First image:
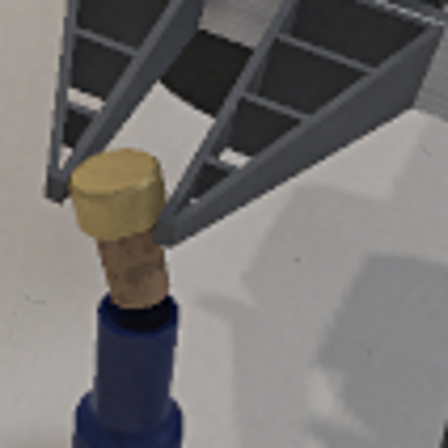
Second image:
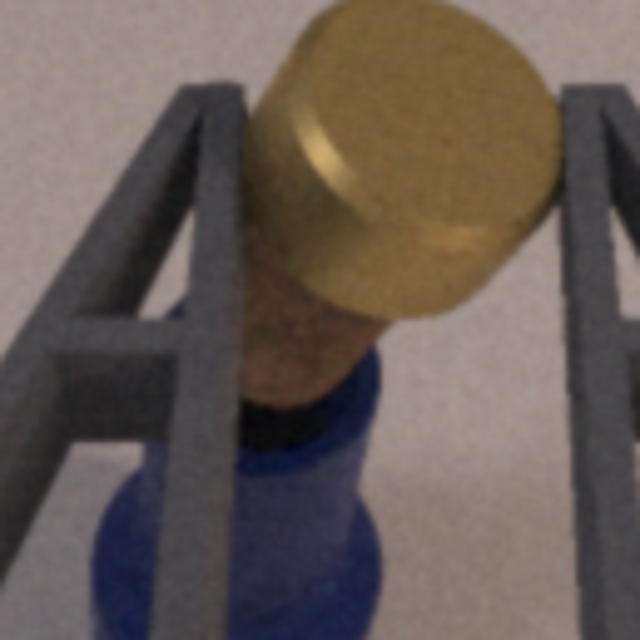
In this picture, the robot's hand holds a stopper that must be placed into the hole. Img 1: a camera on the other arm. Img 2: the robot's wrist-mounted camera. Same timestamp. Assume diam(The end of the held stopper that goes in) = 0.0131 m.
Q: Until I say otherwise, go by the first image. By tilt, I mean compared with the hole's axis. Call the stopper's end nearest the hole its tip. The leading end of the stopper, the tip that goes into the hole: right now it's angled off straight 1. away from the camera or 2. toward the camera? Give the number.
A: 2

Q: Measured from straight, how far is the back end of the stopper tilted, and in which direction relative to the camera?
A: 7°, away from the camera

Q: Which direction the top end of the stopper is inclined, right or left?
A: It is inclined to the left.
